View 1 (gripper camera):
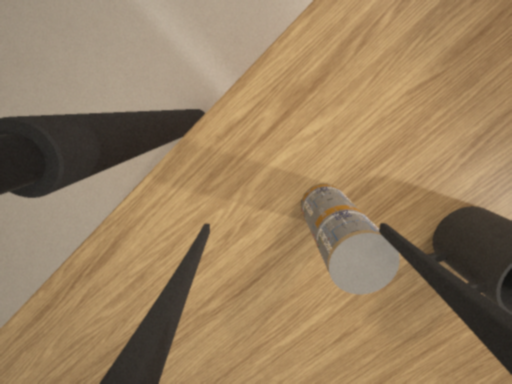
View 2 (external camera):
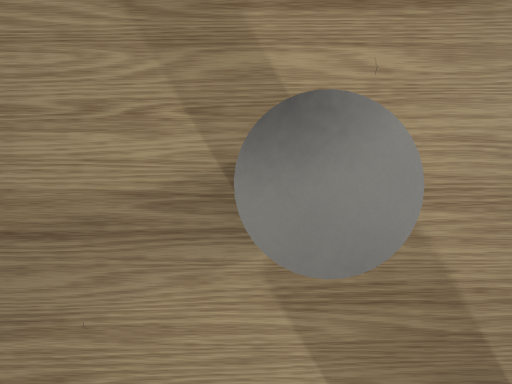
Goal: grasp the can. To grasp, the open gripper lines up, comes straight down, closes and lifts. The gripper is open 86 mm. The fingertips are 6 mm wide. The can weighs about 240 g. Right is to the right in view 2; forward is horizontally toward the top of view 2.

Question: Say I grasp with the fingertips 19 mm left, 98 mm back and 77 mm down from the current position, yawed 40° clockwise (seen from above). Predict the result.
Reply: A finger catches its edge, and pushes it aside.
